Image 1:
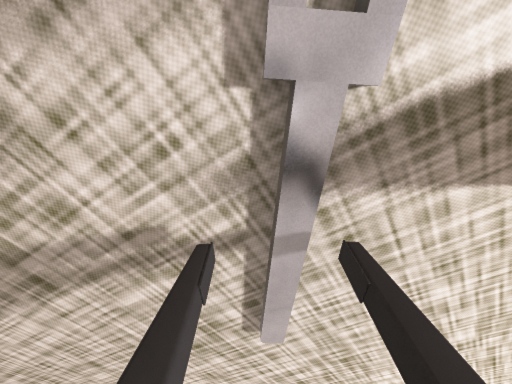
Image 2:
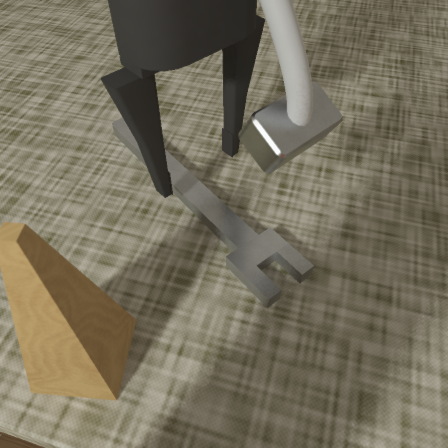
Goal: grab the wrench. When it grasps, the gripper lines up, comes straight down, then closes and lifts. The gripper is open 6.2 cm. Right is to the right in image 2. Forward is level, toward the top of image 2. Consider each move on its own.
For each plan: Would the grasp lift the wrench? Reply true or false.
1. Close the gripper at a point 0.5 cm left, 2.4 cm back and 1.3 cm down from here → true
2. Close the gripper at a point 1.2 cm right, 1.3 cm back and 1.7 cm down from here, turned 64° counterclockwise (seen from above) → false
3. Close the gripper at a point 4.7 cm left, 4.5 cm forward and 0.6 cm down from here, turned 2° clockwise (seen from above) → false
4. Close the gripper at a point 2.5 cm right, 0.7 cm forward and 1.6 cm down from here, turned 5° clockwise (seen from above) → false
